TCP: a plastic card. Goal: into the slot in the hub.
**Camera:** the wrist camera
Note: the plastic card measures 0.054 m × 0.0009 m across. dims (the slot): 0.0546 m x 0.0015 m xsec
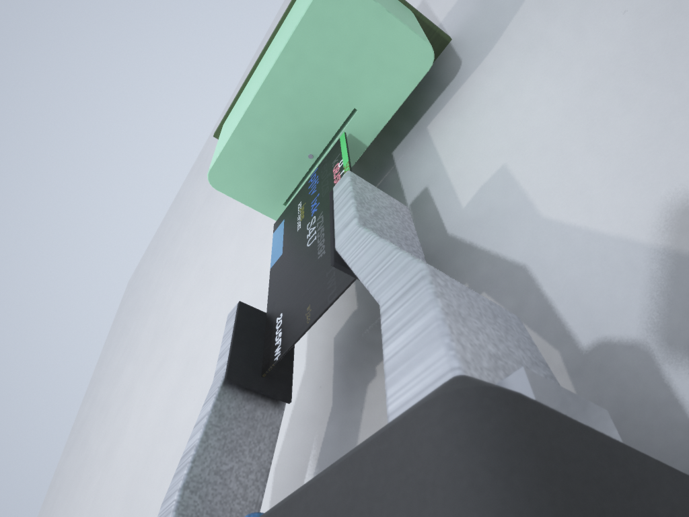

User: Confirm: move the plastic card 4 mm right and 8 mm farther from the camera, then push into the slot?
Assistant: No. That move goes the wrong way. Move the plastic card 4 mm right and 8 mm closer to the camera. Then push it straight in.
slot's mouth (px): (318, 160)
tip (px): (307, 181)
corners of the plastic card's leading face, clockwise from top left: (342, 134), (344, 135), (277, 222), (275, 221)
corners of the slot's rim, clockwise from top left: (353, 110), (356, 112), (287, 205), (284, 203)
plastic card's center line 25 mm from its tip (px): (308, 213)
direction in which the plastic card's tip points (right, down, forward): [-0.06, -0.62, 0.78]
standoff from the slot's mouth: 3 mm
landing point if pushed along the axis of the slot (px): (307, 176)
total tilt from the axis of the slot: 2 degrees
